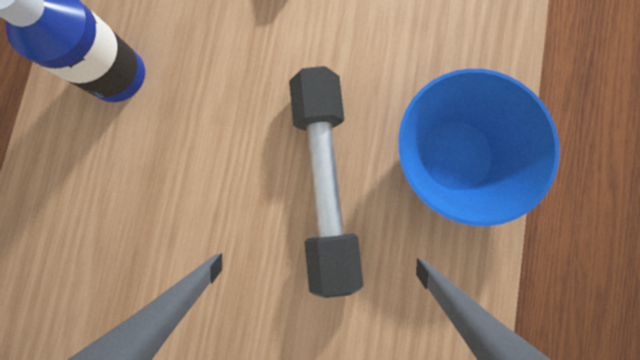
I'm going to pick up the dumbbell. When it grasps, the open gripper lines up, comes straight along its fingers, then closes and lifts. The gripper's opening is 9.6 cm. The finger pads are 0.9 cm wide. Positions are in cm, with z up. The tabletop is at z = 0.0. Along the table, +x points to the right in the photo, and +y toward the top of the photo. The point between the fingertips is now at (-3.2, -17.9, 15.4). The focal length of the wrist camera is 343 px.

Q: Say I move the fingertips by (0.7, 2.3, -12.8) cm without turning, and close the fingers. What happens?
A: It slips out of the fingers as they lift.

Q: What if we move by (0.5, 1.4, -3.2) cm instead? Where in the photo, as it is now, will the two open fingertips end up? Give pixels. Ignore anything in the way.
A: (246, 231) and (408, 235)

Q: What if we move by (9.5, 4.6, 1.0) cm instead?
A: (416, 165) and (614, 170)

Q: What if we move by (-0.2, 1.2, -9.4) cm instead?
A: (254, 231) and (379, 235)

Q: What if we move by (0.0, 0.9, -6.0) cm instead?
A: (248, 237) and (391, 240)
